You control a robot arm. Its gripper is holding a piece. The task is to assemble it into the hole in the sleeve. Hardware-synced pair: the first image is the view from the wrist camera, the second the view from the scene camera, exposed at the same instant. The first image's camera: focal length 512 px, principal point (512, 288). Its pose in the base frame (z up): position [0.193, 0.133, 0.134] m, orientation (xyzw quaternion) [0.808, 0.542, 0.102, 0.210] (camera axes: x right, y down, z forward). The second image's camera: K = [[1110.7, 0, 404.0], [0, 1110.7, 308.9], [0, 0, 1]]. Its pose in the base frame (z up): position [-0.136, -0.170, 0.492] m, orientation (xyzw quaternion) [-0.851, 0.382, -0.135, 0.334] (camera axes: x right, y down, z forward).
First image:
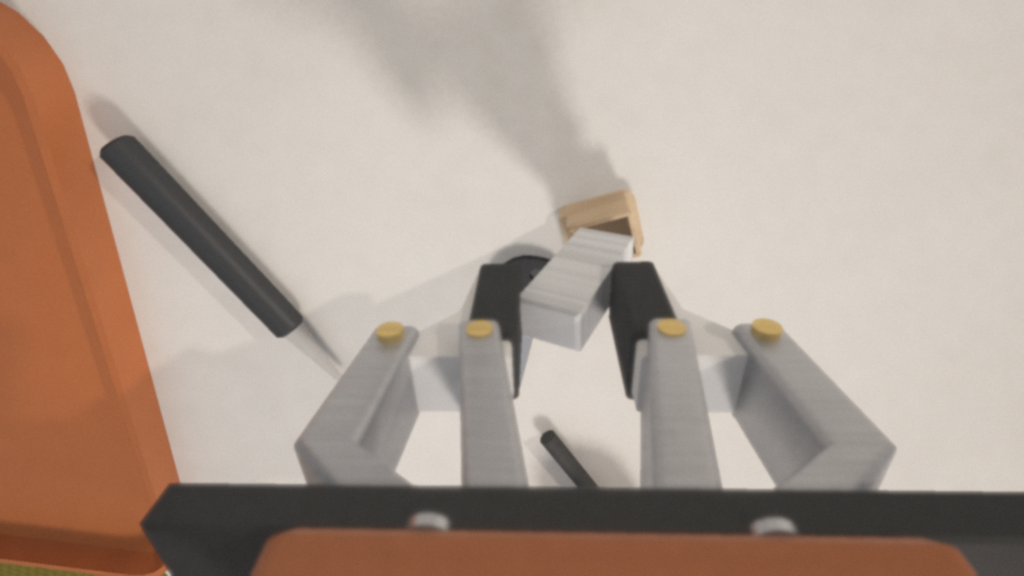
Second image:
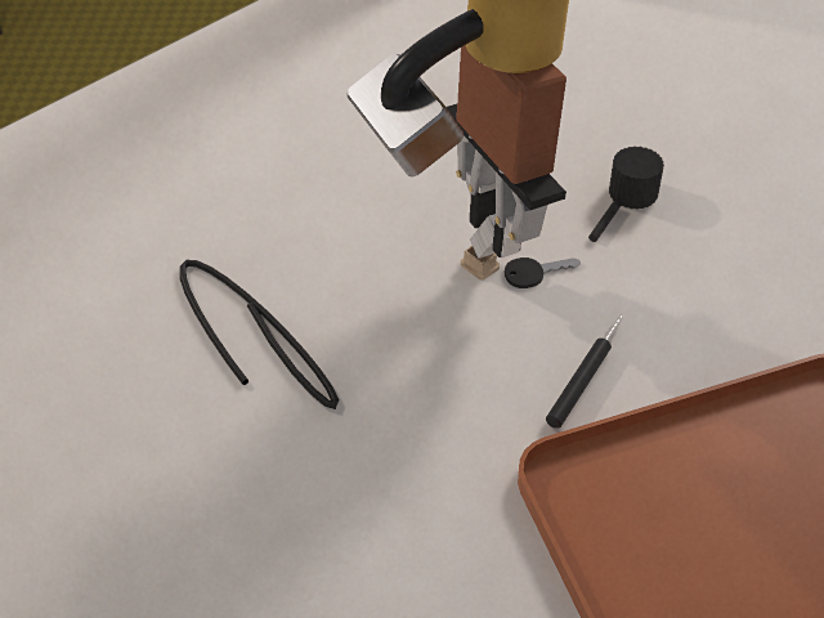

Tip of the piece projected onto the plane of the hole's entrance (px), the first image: (605, 242)
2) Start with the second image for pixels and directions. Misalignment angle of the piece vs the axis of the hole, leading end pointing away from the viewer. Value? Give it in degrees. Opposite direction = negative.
19
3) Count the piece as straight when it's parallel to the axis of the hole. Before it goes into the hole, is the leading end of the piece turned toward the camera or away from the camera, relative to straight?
away
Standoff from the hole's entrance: 4.3 mm
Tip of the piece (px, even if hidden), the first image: (606, 248)
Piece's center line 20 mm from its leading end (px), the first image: (574, 291)
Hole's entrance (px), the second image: (480, 252)
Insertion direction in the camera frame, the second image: [0.03, 0.67, 0.74]
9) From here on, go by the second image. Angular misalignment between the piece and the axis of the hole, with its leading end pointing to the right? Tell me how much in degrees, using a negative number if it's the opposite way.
-19
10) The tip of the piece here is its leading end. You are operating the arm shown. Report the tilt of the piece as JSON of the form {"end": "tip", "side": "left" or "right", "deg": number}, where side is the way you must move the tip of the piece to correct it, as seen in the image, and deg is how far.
{"end": "tip", "side": "right", "deg": 19}
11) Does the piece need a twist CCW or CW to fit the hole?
It needs a 15° twist CCW.
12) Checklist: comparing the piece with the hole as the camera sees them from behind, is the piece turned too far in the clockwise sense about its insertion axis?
Yes
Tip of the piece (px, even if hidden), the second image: (480, 247)
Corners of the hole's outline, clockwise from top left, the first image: (572, 230), (628, 216), (636, 253), (582, 266)
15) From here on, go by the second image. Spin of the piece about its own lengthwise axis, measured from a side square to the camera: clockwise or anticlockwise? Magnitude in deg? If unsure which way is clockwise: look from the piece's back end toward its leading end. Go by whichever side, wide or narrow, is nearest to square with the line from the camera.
29° clockwise
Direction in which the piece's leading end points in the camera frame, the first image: [0.48, -0.52, 0.71]
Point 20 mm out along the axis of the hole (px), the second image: (481, 228)
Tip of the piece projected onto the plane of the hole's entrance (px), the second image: (480, 252)
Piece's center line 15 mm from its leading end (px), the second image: (489, 237)
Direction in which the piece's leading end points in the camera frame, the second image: [-0.28, 0.36, 0.89]
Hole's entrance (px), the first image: (604, 242)
